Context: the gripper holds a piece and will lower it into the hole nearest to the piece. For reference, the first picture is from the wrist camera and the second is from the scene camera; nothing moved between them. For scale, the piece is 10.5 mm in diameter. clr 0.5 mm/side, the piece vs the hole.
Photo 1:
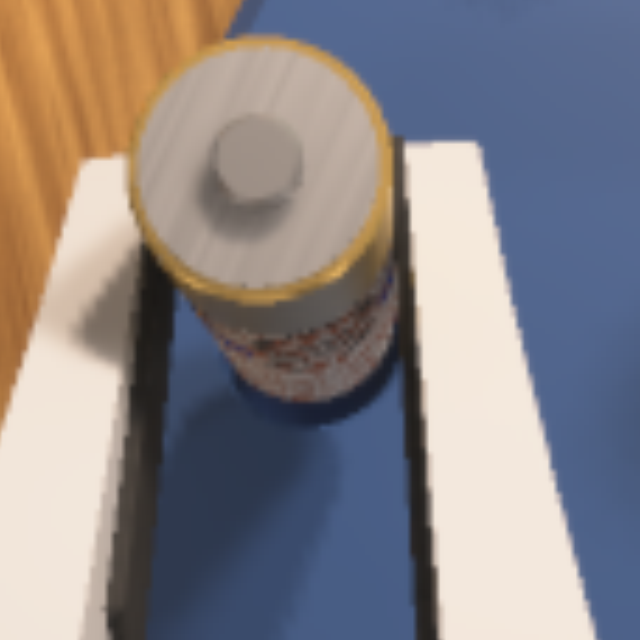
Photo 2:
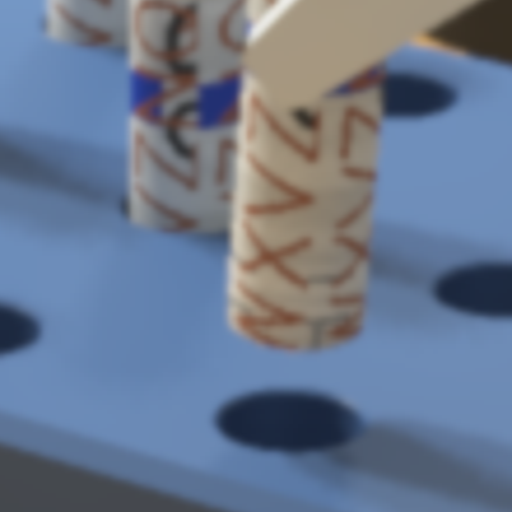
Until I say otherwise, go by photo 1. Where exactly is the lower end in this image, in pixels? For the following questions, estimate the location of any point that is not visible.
[305, 310]

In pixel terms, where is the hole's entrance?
[309, 331]

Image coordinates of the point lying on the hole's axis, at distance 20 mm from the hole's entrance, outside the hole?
[294, 265]

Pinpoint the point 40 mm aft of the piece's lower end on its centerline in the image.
[264, 184]

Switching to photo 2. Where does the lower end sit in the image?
[294, 325]

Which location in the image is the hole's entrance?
[291, 419]

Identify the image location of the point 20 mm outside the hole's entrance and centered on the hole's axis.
[295, 178]

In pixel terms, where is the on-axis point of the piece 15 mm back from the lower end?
[309, 142]

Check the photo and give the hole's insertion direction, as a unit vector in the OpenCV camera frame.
[0.02, 0.85, 0.52]

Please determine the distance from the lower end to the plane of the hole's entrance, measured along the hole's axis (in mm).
7.9 mm

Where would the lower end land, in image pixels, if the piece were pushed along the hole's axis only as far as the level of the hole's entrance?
[293, 419]

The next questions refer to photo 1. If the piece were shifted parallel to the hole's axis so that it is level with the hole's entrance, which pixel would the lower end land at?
[311, 334]

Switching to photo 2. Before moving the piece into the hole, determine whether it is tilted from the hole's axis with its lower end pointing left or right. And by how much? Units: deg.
left, 3°

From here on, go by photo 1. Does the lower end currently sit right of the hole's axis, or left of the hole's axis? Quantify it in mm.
right, 0.1 mm

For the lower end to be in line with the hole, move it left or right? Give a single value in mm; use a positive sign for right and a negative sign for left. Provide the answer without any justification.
-0.1
